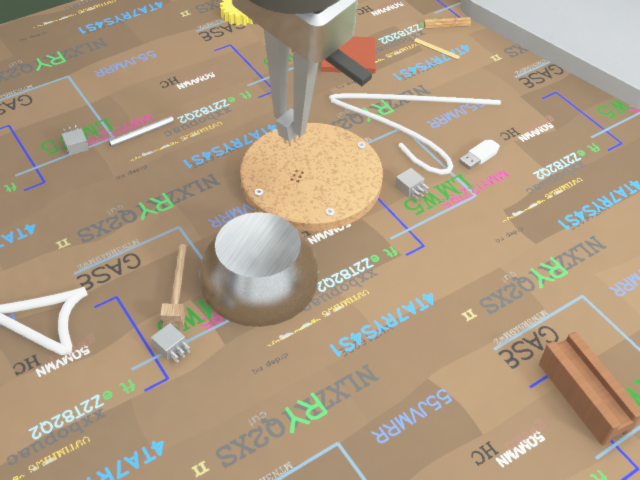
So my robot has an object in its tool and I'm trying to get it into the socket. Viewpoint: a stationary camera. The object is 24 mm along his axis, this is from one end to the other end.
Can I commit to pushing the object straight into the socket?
Not yet. Tilt the object's back end 7° right and 4° farther from the camera, pivoting on its tip. Turn it 23° counterclockwise, as seen from its back end. Move the object 3.4 mm right and 4.0 mm farther from the camera. Then guide it straight in.
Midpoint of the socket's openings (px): (296, 175)
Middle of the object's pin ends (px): (292, 139)
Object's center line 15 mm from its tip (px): (290, 125)
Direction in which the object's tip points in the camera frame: [0.09, 0.60, 0.79]
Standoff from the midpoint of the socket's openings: 41.5 mm
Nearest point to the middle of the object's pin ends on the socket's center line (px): (297, 136)
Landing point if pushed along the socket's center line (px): (292, 179)
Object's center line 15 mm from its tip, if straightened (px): (292, 124)
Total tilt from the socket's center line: 8°
